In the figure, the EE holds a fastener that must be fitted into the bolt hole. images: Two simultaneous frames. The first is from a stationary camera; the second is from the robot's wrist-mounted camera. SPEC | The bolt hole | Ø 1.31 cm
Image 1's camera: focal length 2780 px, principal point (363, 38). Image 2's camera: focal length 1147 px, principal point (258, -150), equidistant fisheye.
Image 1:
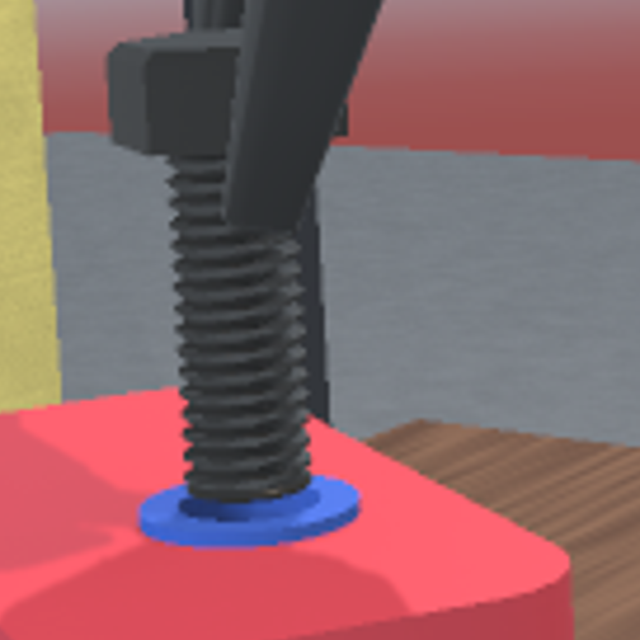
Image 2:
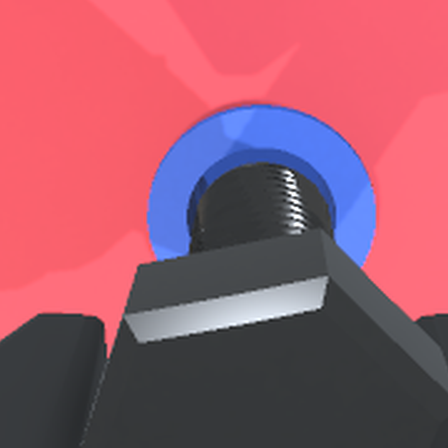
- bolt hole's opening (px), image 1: (249, 501)
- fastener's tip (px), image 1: (249, 486)
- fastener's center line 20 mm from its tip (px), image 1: (236, 268)
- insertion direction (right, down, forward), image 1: [0.06, 0.99, 0.10]
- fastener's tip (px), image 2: (262, 224)
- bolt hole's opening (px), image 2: (261, 218)
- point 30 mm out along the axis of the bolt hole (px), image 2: (262, 361)
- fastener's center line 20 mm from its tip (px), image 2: (263, 312)
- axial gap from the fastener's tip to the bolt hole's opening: 1.4 mm
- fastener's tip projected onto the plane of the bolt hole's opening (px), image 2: (262, 219)
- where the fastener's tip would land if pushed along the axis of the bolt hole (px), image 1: (250, 501)
